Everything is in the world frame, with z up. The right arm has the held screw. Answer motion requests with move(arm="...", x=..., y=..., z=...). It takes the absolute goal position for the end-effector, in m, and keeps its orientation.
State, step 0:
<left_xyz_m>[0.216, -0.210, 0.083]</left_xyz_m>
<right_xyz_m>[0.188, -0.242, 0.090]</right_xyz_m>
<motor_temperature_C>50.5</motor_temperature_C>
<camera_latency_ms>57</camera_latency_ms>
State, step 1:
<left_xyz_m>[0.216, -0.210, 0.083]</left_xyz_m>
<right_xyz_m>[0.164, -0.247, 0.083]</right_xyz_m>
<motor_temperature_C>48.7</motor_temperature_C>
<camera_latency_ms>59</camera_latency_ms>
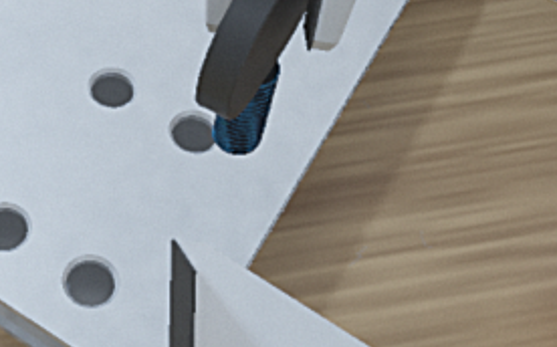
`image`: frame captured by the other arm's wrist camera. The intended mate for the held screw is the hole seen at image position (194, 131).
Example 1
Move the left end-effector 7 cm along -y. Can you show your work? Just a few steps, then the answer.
Now at [0.216, -0.210, 0.083]
Move by [0.000, -0.070, 0.000]
x: 0.216 + 0.000 = 0.216
y: -0.210 - 0.070 = -0.280
z: 0.083 + 0.000 = 0.083
So: move(arm="left", x=0.216, y=-0.280, z=0.083)
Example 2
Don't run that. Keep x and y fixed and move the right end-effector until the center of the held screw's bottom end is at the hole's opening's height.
move(arm="right", x=0.164, y=-0.247, z=0.054)
